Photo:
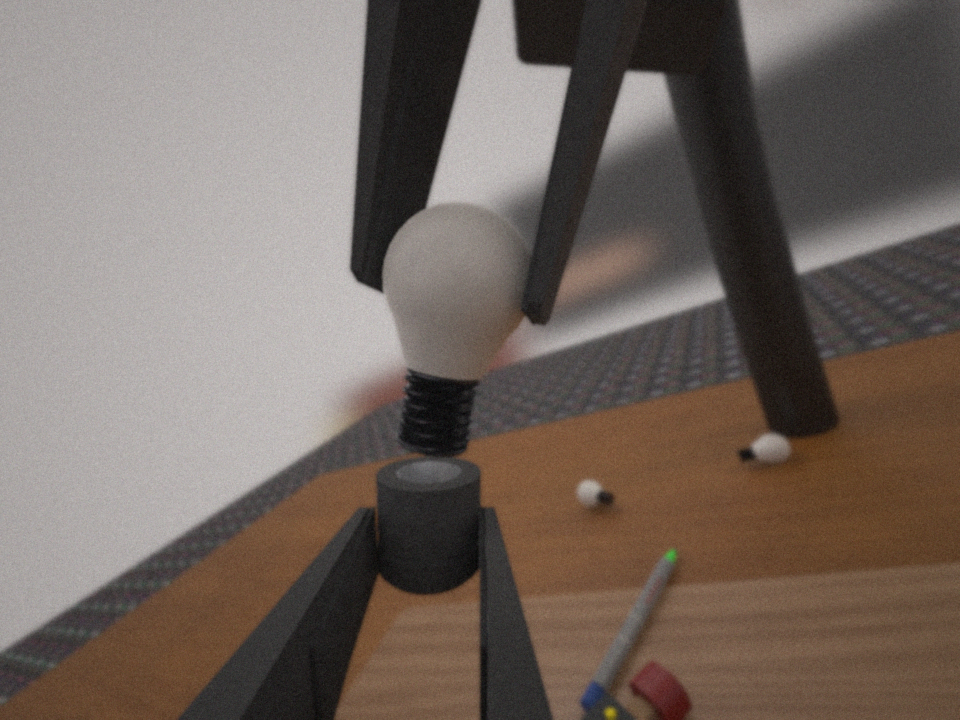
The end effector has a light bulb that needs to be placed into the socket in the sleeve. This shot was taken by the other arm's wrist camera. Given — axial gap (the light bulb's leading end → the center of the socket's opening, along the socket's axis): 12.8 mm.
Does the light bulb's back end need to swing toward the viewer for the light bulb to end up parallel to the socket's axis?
no

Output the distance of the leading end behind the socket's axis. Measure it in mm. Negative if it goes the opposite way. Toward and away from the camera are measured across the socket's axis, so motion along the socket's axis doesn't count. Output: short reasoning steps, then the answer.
Leading end at (431, 444), socket at (429, 471)
Gap along the axis ≈ 12.8 mm
Pushed straight in, it lands at (431, 511)
Its miss has a component of 39.6 px toward the viewer
Scale that way ≈ 1.77 px/mm
Offset = 39.6 / 1.77 = 22.4 mm
Answer: -22.4

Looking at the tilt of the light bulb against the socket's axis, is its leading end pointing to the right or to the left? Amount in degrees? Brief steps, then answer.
Leading end at (431, 444)
30 mm back along its center line: (459, 281)
If it were straight, that would be at (429, 279)
The difference has a component of 29.1 px to the right
At about 5.67 px/mm, that's 29.1 / 5.67 = 5.1 mm
Its back end leans asin(5.1 / 30) = 10° that way, so its leading end points to the left
Answer: 10 degrees left

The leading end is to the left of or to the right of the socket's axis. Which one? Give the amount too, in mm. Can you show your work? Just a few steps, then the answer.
Leading end at (431, 444), socket at (429, 471)
Gap along the axis ≈ 12.8 mm
Pushed straight in, it lands at (431, 511)
Its miss has a component of 2.4 px to the right
Scale that way ≈ 4.77 px/mm
Offset = 2.4 / 4.77 = 0.5 mm
Answer: 0.5 mm right

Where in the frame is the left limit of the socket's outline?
(396, 472)

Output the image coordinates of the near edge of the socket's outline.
(429, 483)

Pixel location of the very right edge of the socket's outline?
(461, 470)

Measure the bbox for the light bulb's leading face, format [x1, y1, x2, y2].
[394, 432, 467, 458]

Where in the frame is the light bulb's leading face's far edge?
(431, 433)

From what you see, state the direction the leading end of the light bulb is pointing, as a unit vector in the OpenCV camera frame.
[-0.18, 0.98, 0.13]

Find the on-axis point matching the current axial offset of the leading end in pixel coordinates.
(428, 418)
